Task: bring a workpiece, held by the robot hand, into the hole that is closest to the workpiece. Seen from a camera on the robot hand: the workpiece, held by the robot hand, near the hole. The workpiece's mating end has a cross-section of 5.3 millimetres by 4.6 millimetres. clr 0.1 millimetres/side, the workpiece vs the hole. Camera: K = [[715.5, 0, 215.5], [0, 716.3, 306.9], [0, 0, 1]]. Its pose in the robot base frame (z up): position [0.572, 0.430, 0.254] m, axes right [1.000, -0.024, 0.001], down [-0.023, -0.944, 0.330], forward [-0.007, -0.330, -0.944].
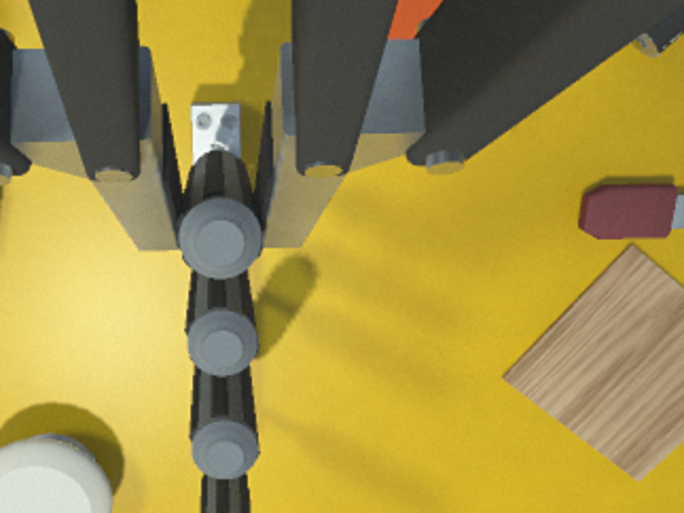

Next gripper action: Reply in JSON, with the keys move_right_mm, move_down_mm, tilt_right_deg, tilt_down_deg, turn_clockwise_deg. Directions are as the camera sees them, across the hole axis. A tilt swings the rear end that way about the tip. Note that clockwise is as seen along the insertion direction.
{"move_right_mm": 0.0, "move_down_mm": 0.0, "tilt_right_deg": 0, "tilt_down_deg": 0, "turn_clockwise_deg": 0}

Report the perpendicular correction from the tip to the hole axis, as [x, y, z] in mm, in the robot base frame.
[0.0, 0.0, 0.0]

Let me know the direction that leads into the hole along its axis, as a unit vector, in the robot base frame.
[0.00, 0.00, -1.00]

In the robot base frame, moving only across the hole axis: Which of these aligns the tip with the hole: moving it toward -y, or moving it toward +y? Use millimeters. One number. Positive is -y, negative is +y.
0.0
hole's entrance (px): [217, 149]
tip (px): [217, 152]
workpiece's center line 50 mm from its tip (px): [218, 176]
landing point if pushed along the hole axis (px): [217, 149]
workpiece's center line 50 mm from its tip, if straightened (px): [218, 176]
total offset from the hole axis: 0.0 mm
